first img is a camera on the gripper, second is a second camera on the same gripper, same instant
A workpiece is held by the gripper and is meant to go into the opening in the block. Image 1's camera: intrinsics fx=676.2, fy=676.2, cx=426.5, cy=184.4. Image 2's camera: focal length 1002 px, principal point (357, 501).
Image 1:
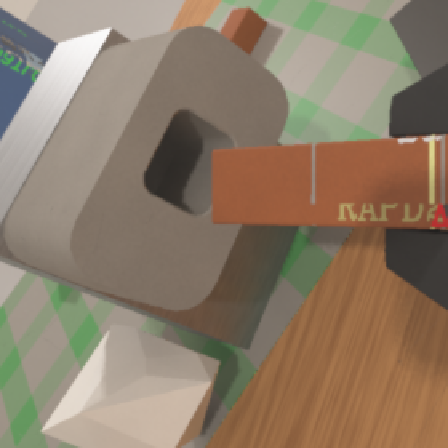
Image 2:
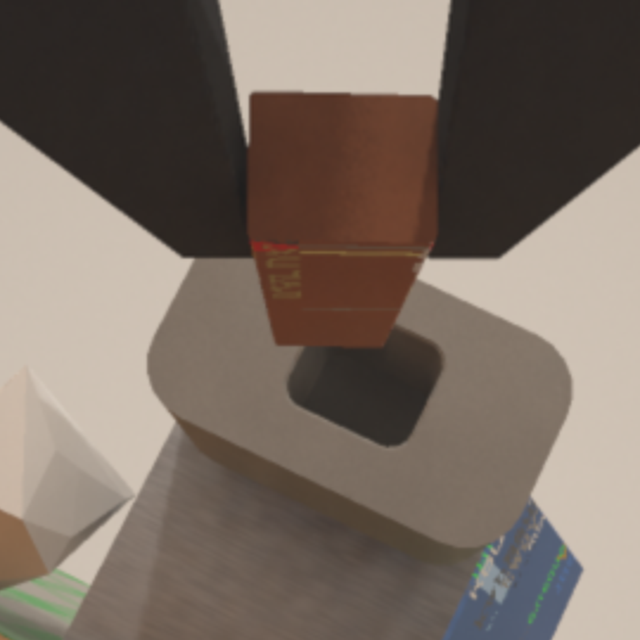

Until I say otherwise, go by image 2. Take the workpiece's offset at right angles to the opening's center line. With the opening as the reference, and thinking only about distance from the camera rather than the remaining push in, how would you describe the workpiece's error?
Further from the camera than the target
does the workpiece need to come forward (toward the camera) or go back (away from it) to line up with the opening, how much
forward, 4 mm
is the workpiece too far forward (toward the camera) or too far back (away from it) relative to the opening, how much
too far back, 4 mm
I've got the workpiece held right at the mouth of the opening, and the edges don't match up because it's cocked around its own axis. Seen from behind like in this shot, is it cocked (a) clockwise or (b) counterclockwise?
b
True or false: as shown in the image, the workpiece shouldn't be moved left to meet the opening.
True
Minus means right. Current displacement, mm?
5 mm
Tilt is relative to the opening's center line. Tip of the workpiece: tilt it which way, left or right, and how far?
2° to the right
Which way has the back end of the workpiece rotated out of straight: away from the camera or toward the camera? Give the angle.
Toward the camera, 8°
